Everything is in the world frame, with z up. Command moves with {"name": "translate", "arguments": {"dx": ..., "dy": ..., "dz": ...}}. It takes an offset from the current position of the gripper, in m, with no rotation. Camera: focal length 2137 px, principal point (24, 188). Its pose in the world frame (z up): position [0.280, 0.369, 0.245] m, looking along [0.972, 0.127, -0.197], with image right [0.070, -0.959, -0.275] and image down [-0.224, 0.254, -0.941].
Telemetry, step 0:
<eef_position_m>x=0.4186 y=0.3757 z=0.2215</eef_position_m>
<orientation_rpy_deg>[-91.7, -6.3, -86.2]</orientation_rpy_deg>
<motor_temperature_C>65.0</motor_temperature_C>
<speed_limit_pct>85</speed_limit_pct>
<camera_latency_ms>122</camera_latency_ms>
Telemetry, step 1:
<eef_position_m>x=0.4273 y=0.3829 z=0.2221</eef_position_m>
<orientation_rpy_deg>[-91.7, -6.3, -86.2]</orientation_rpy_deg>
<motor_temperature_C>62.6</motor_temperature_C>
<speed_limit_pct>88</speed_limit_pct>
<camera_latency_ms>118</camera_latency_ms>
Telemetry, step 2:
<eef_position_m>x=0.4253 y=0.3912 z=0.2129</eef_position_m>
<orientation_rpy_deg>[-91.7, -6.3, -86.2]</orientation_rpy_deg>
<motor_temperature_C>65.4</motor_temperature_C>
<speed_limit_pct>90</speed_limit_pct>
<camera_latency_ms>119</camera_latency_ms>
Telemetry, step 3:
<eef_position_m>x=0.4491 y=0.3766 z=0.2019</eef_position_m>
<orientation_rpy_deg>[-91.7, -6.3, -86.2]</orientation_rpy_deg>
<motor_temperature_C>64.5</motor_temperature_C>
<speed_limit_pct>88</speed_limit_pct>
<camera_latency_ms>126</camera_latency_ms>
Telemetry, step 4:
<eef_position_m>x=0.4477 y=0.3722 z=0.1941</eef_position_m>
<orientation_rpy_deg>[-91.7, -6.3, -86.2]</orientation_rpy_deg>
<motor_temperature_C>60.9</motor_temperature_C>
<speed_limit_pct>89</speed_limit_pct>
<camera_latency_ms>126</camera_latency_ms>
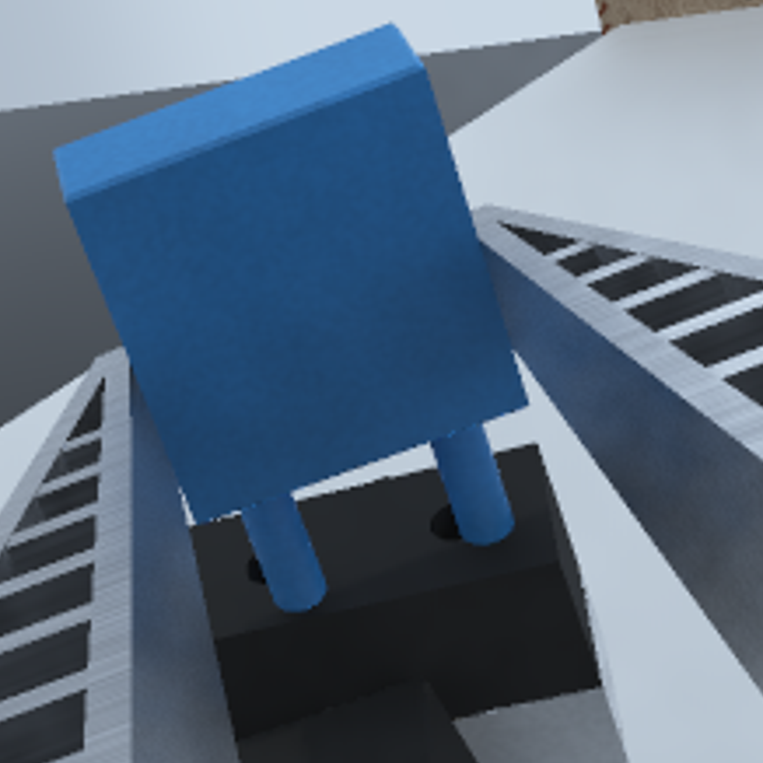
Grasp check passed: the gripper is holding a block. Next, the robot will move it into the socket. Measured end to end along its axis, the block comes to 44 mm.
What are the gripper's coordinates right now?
x=0.4477 y=0.3722 z=0.1941
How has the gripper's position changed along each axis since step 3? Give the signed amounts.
x=-0.0014 y=-0.0044 z=-0.0078
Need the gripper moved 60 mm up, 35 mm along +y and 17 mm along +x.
{"name": "translate", "arguments": {"dx": 0.0170, "dy": 0.0350, "dz": 0.0600}}
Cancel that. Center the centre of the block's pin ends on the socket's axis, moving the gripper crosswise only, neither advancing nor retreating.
{"name": "translate", "arguments": {"dx": 0.0048, "dy": 0.0022, "dz": 0.0013}}
